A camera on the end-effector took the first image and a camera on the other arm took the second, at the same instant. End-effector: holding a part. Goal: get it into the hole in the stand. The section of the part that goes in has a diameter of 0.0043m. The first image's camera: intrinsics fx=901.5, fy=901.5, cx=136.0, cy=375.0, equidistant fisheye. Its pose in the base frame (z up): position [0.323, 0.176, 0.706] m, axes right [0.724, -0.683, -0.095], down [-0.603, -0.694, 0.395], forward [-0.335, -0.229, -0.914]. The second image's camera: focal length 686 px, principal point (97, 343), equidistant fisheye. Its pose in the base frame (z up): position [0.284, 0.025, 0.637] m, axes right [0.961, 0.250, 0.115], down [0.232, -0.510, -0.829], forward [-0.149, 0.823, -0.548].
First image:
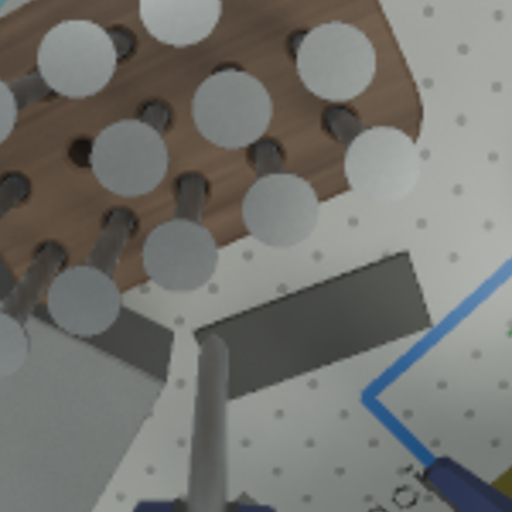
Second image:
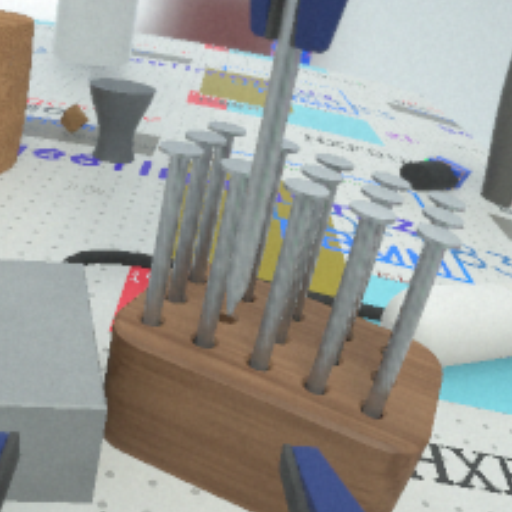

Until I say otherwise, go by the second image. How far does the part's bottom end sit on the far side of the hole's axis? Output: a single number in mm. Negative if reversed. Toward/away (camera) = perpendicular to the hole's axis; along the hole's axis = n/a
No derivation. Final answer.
-34.3

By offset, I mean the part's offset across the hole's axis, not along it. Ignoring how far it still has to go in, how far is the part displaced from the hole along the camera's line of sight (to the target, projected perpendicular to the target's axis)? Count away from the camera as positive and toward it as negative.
-34.3 mm
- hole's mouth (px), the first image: (82, 153)
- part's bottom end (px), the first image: (214, 335)
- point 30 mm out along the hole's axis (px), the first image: (50, 188)
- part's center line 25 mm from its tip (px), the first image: (211, 402)
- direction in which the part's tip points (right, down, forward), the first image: [0.09, -0.39, 0.91]
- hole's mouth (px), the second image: (225, 316)
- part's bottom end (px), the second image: (229, 314)
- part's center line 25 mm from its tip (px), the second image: (258, 193)
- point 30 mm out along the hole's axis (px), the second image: (252, 204)
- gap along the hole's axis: 19.5 mm
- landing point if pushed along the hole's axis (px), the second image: (208, 395)
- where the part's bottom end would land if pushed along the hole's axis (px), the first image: (215, 296)
